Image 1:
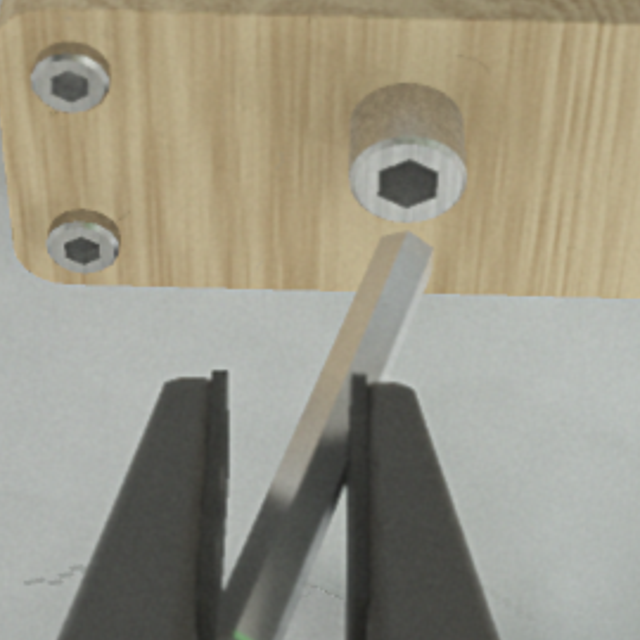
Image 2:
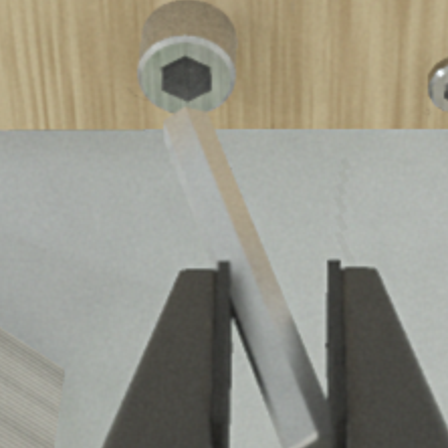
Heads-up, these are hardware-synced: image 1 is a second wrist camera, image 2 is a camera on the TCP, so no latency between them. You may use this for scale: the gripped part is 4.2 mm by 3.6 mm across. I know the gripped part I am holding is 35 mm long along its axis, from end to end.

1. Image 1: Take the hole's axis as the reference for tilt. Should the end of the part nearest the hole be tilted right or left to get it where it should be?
left
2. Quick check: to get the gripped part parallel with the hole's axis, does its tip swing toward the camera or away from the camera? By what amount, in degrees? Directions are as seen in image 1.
toward, 6 degrees
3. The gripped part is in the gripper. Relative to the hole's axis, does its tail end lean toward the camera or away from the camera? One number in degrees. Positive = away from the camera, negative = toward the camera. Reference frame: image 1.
-6
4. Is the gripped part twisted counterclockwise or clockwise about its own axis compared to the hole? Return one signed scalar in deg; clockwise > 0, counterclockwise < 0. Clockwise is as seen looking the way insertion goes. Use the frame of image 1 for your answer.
0
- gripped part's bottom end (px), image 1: (407, 251)
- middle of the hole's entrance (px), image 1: (408, 184)
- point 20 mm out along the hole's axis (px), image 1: (414, 408)
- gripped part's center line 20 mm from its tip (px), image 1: (317, 462)
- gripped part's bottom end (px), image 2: (185, 124)
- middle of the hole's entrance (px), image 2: (186, 79)
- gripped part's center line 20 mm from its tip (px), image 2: (254, 298)
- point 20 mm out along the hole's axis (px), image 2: (175, 234)
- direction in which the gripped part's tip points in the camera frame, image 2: [-0.36, -0.64, 0.68]
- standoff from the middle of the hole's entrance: 6 mm
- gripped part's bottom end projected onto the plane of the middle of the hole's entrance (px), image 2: (188, 78)
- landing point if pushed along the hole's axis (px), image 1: (405, 184)
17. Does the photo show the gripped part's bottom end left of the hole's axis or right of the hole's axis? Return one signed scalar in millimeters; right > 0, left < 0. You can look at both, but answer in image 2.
0
